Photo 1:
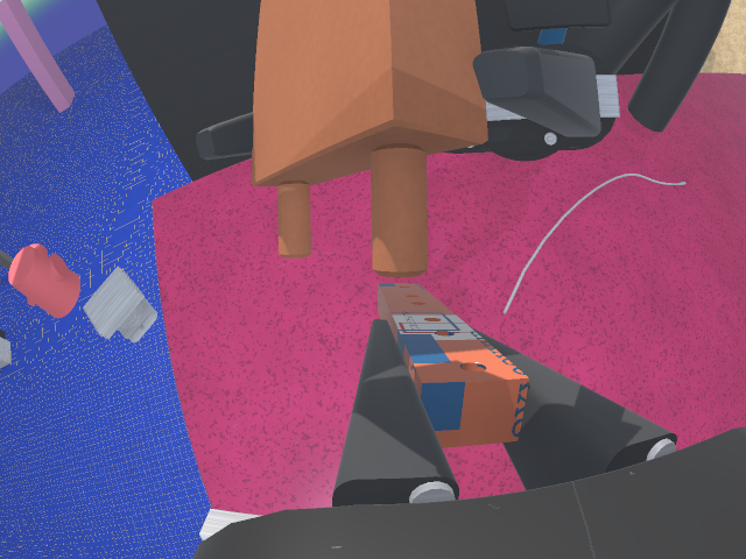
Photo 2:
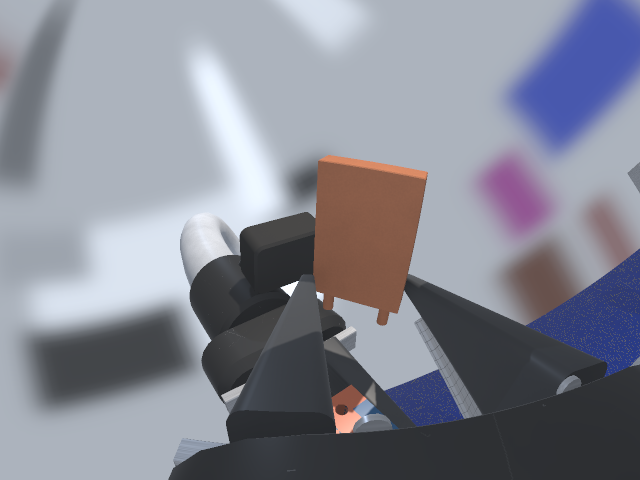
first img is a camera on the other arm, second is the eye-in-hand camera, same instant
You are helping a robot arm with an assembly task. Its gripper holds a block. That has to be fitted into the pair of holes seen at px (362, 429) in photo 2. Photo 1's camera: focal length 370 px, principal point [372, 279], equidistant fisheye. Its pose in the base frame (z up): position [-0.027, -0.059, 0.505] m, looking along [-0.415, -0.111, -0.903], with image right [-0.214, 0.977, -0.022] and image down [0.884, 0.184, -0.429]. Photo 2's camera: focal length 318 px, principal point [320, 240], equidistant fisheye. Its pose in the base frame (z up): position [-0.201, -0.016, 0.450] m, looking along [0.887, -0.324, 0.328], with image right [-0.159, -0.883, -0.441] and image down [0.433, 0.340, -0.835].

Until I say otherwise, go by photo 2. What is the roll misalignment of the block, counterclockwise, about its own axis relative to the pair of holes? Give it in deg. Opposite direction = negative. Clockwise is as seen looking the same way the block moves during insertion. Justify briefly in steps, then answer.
Across its tip, its midline runs from [323, 306] to [386, 324]
Matched to the pair of holes, that would run from [333, 298] to [378, 334]
So it's rolled about 30° counterclockwise
So: 30

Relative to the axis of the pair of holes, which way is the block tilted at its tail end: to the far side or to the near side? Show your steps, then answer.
If it were straight, the block would be seen about 46° from end-on
It's seen about 48° from end-on
Its tail end leans 48 - 46 = 2° to the far side, so its tip points to the near side
So: far side

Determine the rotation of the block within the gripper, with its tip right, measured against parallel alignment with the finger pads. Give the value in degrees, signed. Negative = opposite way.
-1

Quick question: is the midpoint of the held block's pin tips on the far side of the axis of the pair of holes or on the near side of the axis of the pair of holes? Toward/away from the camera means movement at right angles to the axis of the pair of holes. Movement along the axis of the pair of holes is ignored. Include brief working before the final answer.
Photo 2: tip at [354, 315], pair of holes at [362, 429]
Photo 1: tip at [334, 263], pair of holes at [456, 347]
Let g be the gap along the axis, d the offset away from photo 2's camera, and s the offset to the right in photo 2
s ≈ -13.9 mm
In photo 2 it looks 54.5 mm out along the axis: 0.44 g + 0.89 d + 0.09 s = 54.5
In photo 1 it looks 9.5 mm out along the axis: 0.95 g - 0.25 d + 0.17 s = 9.5
Solving: g = 25.6 mm, d = 50.0 mm
So: far side

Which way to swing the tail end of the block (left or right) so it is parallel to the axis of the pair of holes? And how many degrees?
left, 1°

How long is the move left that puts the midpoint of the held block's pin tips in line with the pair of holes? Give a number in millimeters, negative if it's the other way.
-13.9

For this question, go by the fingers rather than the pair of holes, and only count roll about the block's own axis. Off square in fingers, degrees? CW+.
+25°

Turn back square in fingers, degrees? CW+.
-25°

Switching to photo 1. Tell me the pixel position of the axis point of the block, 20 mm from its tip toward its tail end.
[331, 114]

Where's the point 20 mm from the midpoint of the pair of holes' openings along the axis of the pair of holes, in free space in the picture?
[461, 272]

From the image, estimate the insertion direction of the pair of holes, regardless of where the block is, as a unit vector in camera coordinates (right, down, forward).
[-0.02, 0.99, 0.13]

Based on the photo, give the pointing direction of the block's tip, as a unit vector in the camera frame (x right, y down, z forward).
[0.02, 0.99, 0.14]

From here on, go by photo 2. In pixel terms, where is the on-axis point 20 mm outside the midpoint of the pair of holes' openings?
[367, 409]

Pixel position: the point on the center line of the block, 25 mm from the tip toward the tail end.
[360, 275]

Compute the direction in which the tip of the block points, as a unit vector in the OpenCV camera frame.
[-0.05, 0.88, 0.48]

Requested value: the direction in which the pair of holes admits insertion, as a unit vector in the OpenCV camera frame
[-0.02, 0.86, 0.51]

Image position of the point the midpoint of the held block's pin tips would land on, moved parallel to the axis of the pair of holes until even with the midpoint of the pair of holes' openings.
[350, 347]

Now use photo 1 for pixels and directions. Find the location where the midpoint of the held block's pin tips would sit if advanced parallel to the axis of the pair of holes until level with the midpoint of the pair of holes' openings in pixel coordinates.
[334, 434]
